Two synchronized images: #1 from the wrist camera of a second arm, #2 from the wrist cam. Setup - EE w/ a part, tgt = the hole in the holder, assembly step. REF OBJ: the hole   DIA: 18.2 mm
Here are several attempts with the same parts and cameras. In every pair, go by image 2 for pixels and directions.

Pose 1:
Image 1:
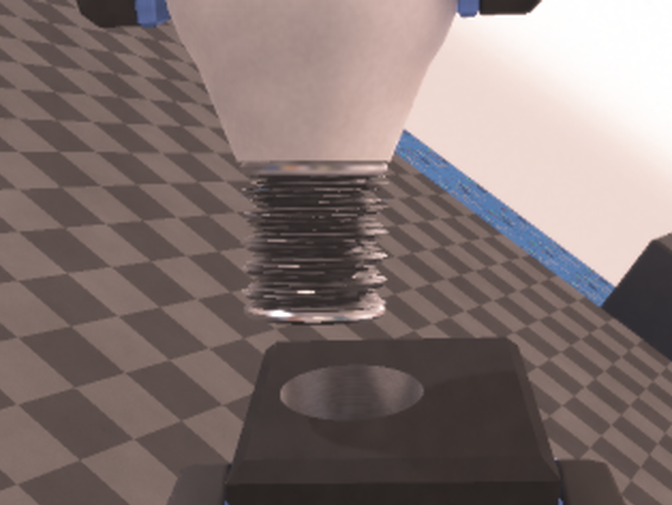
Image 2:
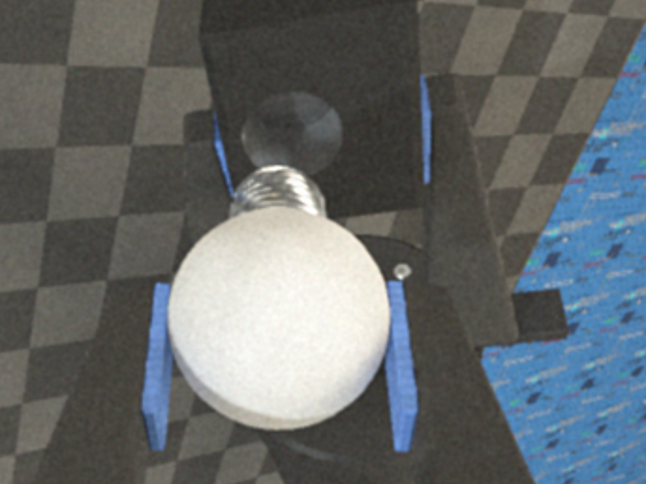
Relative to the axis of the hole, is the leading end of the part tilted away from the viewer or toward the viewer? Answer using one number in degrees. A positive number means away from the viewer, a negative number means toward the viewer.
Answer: +11
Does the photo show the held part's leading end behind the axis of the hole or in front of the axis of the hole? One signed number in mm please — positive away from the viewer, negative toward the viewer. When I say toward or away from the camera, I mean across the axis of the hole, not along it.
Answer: +7
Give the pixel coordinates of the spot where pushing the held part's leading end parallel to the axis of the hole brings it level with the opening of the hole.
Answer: [276, 168]
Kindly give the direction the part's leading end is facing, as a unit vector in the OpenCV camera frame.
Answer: [0.06, -0.55, 0.83]

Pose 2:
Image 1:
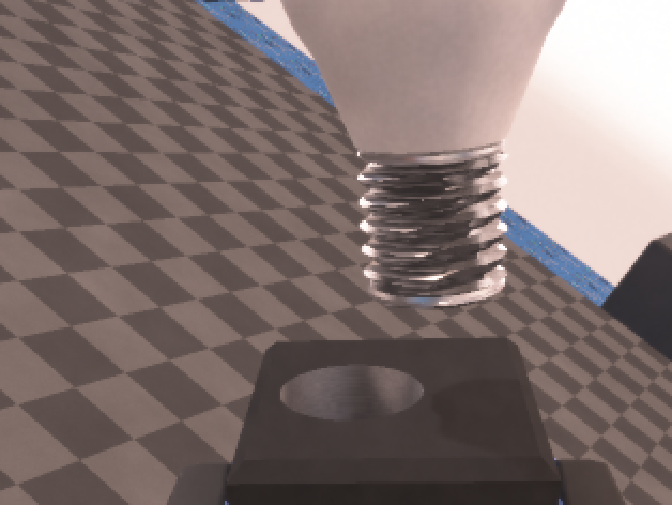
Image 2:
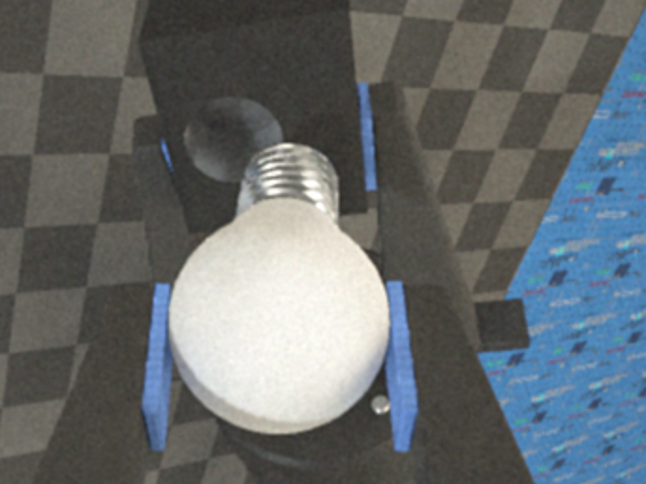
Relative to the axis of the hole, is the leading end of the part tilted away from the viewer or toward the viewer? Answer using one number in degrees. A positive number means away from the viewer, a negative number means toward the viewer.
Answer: 0
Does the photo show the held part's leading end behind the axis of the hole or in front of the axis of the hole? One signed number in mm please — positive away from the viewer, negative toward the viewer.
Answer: 0
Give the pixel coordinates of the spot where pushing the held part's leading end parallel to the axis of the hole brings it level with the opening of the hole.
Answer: [290, 141]
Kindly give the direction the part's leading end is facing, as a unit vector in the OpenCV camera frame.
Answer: [0.11, -0.68, 0.72]

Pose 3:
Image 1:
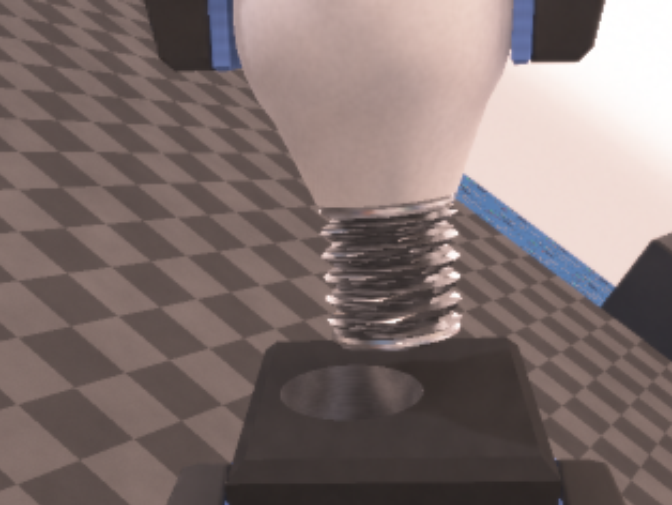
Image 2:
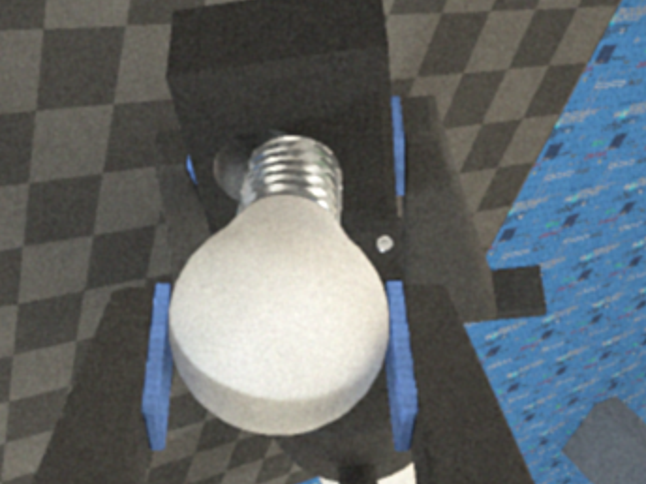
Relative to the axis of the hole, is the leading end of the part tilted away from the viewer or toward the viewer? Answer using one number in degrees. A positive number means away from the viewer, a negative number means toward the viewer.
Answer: +6
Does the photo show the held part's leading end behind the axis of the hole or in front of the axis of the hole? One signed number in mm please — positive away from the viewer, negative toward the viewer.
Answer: -4
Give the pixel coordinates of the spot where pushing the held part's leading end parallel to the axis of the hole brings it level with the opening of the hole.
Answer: [292, 150]
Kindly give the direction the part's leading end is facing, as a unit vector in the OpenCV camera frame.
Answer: [0.12, -0.72, 0.68]

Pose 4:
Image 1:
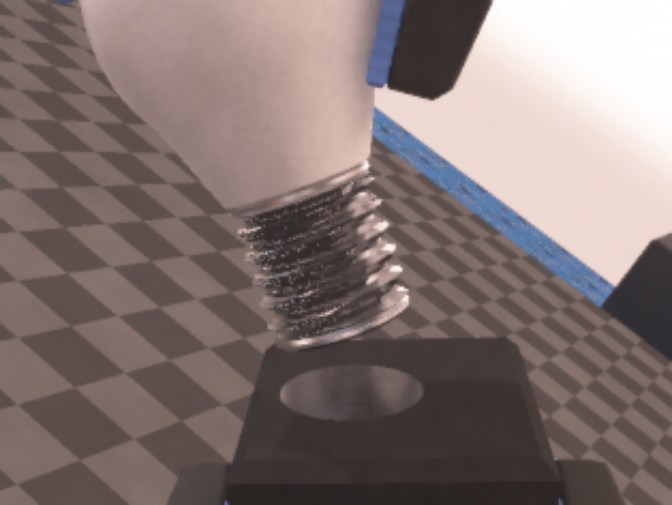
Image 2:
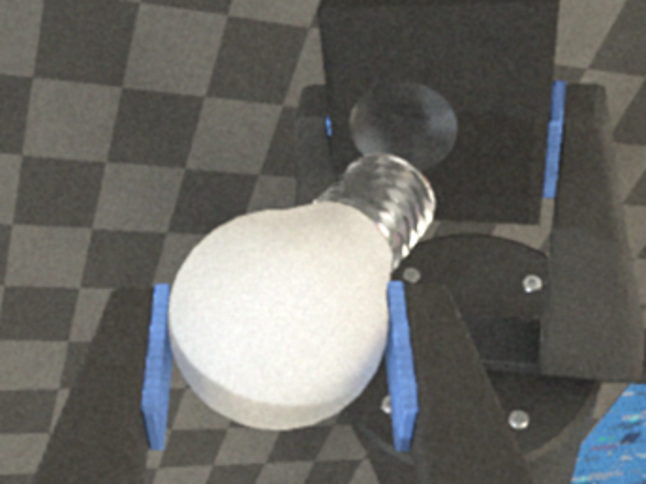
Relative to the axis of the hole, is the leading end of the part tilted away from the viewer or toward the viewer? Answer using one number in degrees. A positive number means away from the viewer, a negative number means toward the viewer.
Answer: 0
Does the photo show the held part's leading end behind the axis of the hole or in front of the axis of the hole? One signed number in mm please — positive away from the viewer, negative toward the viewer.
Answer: +6
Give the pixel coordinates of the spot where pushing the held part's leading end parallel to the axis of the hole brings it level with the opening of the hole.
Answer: [401, 158]
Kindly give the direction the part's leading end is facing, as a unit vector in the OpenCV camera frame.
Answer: [0.57, -0.59, 0.58]
